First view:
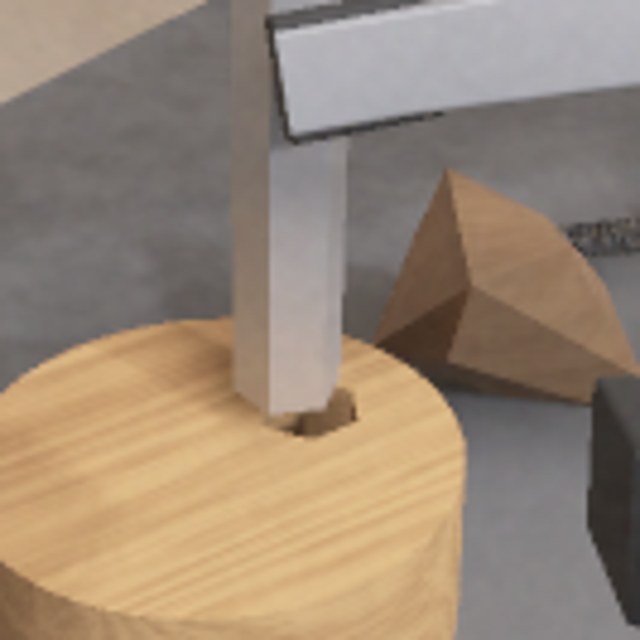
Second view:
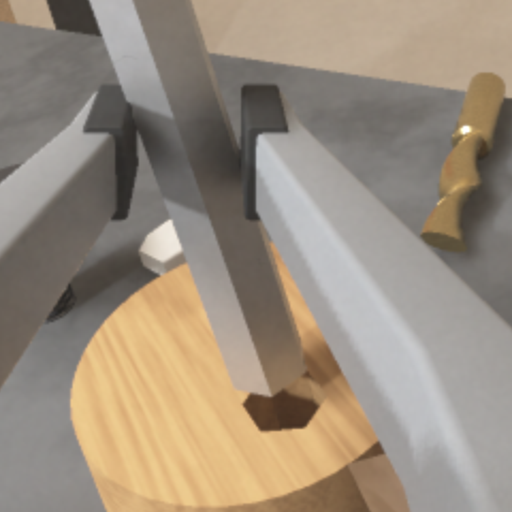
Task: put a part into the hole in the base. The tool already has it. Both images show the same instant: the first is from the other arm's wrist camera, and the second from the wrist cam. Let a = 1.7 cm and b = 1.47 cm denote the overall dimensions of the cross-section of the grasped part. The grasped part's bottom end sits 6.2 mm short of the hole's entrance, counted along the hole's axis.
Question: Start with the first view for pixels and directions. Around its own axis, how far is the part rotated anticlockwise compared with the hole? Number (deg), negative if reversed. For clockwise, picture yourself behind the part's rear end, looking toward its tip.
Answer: -23
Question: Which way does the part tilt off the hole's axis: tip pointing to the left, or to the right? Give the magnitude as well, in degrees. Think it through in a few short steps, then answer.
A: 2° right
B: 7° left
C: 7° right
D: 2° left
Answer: Tip at [287, 384]
30 mm back along its center line: [289, 216]
If it were straight, that would be at [283, 212]
The difference has a component of 5.5 px to the right
At about 6.8 px/mm, that's 5.5 / 6.8 = 0.8 mm
Its rear end leans asin(0.8 / 30) = 2° that way, so its tip points to the left
Final answer: D
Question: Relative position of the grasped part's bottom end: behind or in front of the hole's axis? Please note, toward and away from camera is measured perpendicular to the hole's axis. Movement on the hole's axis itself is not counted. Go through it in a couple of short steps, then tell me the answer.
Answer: The first view: tip at [287, 384], hole at [308, 408]
The second view: tip at [268, 364], hole at [284, 400]
Let g be the gap along the axis, d the offset away from the first view's camera, and s the offset to the right in the first view
s ≈ -3.2 mm
In the first view it looks 3.8 mm out along the axis: 0.83 g + 0.56 d = 3.8
In the second view it looks -1.2 mm across the axis (right is positive): 0.95 d - 0.3 s = -1.2
Solving: g = 6.1 mm, d = -2.3 mm
Final answer: In front
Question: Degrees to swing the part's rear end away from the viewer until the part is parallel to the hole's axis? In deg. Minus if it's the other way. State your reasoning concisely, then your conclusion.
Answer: Tip at [287, 384]
30 mm back along its center line: [289, 216]
If it were straight, that would be at [283, 212]
The difference has a component of 4.0 px toward the viewer
At about 3.15 px/mm, that's 4.0 / 3.15 = 1.3 mm
Its rear end leans asin(1.3 / 30) = 2° that way, so its tip points away from the viewer
Final answer: 2
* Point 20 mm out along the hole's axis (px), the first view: [306, 299]
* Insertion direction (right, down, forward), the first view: [0.01, 0.86, 0.51]
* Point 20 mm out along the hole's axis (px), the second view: [262, 320]
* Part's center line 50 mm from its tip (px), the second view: [195, 155]
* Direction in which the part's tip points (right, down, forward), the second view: [0.28, 0.88, 0.37]
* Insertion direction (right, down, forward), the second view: [0.24, 0.90, 0.36]
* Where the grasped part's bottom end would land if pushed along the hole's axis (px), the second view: [275, 388]
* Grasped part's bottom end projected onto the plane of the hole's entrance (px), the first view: [287, 416]
